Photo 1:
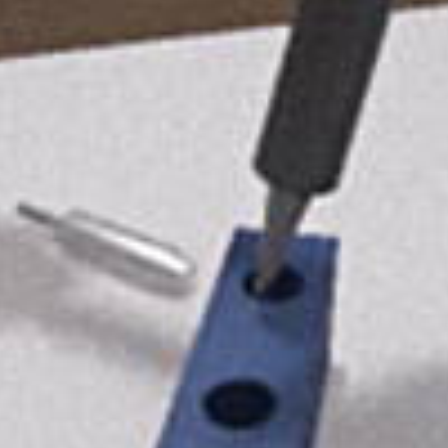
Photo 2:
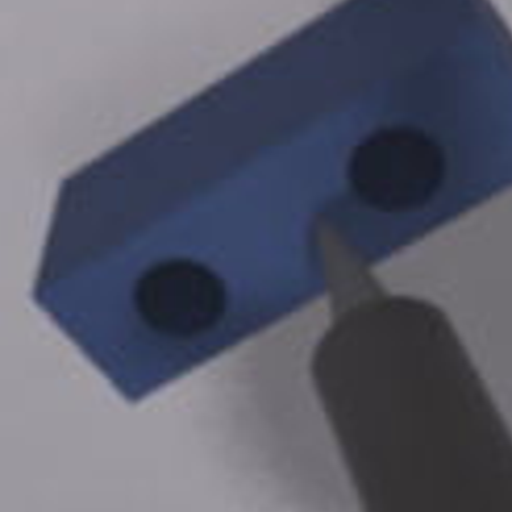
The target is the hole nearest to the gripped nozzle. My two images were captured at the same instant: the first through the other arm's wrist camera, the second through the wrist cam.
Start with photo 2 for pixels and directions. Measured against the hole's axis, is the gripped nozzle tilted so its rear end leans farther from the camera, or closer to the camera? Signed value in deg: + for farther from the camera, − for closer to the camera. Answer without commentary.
+6.7
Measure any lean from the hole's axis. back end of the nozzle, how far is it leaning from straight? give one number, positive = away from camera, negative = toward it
+6.7°
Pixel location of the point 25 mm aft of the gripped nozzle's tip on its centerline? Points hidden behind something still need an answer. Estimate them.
(378, 345)
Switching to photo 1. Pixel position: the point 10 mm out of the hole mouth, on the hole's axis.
(276, 243)
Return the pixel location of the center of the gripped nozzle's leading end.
(260, 292)
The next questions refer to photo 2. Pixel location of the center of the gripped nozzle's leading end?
(324, 227)
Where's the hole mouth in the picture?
(396, 169)
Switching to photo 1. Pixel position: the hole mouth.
(273, 283)
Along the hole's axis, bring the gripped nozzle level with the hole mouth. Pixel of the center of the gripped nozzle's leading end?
(259, 316)
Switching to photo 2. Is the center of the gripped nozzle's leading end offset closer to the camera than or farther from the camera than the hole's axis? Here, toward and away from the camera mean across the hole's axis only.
Farther
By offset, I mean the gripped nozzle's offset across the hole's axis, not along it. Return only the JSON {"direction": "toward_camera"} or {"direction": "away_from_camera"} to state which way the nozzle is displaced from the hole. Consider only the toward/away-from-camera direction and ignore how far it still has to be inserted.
{"direction": "away_from_camera"}
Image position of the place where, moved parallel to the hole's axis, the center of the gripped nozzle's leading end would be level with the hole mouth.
(322, 205)
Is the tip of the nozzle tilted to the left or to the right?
The tip is tilted to the left.
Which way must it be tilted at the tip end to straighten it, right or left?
right
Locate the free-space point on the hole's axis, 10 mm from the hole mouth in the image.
(403, 206)
